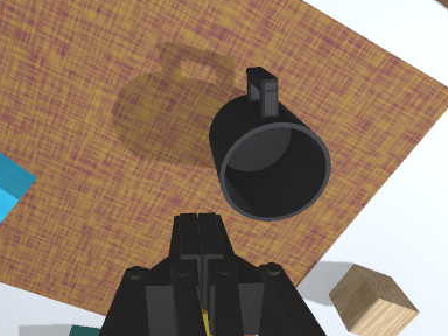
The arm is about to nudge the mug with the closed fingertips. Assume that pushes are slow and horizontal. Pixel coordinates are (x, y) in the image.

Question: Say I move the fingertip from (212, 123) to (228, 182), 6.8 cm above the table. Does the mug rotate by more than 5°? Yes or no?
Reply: Yes

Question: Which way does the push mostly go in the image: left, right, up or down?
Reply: down
